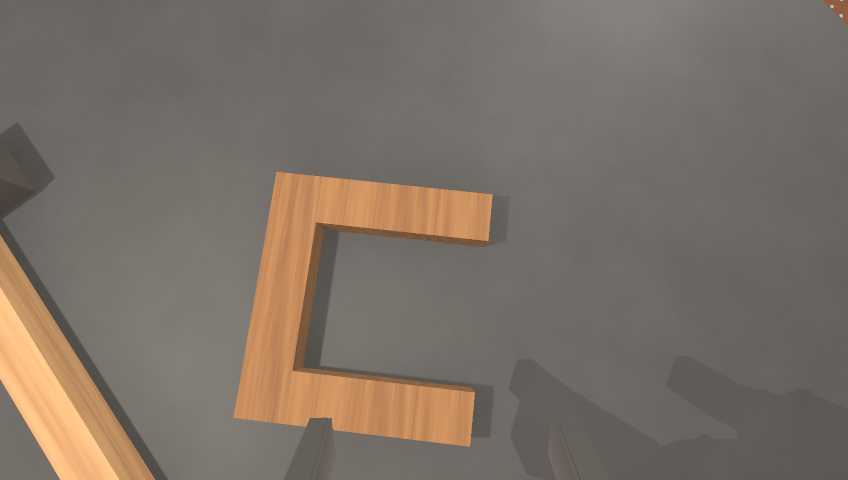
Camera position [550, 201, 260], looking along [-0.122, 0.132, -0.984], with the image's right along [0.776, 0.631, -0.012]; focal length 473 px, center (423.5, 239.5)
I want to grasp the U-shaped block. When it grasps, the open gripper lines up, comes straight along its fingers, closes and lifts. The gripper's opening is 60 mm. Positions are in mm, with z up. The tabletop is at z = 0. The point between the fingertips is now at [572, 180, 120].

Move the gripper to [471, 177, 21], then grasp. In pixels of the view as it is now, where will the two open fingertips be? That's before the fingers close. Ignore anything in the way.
[219, 266] and [337, 263]

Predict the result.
It's held firmly, and lifts cleanly.

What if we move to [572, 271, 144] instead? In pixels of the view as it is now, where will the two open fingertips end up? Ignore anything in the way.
[549, 167] and [785, 161]
